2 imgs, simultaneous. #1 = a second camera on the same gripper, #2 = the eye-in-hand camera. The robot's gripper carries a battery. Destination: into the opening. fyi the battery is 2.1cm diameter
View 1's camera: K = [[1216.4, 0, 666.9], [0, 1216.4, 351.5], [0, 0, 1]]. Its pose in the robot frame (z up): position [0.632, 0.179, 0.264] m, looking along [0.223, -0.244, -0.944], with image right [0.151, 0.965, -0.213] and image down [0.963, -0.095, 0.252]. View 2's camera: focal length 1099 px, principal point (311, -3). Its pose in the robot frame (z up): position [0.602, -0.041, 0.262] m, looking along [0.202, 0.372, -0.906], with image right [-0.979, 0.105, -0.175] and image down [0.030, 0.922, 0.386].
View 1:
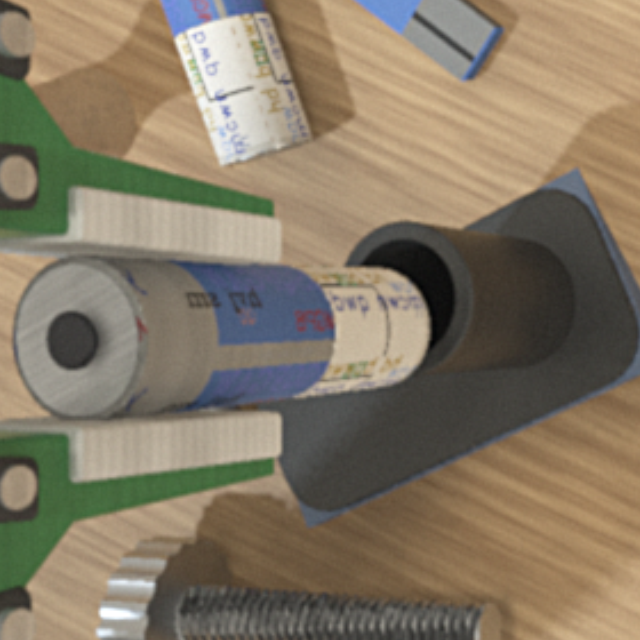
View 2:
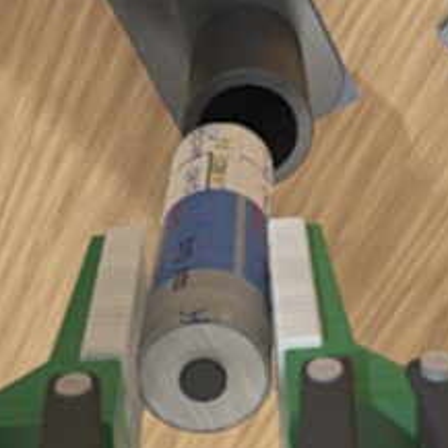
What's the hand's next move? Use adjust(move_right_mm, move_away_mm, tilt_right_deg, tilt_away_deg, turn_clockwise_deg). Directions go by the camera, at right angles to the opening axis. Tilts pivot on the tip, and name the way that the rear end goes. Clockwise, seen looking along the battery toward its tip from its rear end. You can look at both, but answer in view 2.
adjust(5.3, -2.9, 1, -1, 0)
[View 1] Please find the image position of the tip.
(378, 327)
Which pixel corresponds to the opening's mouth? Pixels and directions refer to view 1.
(402, 298)
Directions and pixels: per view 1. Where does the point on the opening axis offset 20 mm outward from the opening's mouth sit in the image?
(341, 296)
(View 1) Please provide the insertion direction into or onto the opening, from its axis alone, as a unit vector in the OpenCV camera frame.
[0.32, -0.02, 0.95]
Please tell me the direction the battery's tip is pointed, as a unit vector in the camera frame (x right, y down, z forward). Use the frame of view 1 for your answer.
[0.31, -0.04, 0.95]
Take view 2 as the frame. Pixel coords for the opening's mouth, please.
(247, 131)
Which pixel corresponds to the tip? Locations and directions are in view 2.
(222, 168)
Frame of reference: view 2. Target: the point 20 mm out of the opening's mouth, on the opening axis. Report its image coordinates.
(248, 171)
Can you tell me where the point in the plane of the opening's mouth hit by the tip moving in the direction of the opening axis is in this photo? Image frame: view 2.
(223, 143)
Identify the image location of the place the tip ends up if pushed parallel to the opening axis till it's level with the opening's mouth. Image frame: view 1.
(415, 327)
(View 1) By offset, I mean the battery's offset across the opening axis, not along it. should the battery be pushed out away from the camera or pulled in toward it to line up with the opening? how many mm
pushed out away from the camera, 3 mm
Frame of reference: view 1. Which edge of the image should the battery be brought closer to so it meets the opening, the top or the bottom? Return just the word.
top
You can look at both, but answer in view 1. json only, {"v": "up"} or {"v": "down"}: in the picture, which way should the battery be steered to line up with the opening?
{"v": "up"}
